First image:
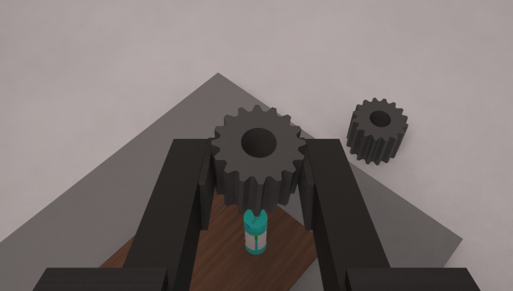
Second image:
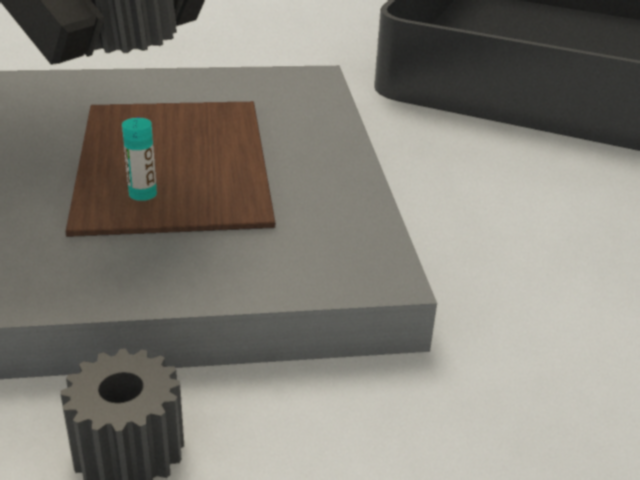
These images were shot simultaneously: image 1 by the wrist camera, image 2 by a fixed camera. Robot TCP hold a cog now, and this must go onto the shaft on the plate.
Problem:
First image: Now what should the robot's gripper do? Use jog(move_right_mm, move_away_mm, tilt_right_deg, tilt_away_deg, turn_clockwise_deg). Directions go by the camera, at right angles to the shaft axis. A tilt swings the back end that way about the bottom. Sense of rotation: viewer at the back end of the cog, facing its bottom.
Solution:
jog(0.0, -0.1, -3, 2, 0)
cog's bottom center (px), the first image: [255, 178]
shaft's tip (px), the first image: [255, 217]
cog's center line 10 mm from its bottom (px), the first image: [257, 160]
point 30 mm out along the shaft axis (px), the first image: [255, 168]
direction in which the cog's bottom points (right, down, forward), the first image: [-0.05, 0.54, 0.84]
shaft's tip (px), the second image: [136, 123]
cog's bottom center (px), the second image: [129, 35]
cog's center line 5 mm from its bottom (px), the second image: [126, 16]
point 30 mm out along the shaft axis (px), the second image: [127, 15]
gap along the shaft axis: 24.9 mm
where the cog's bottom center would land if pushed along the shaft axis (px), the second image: [136, 124]
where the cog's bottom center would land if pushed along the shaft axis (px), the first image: [255, 217]
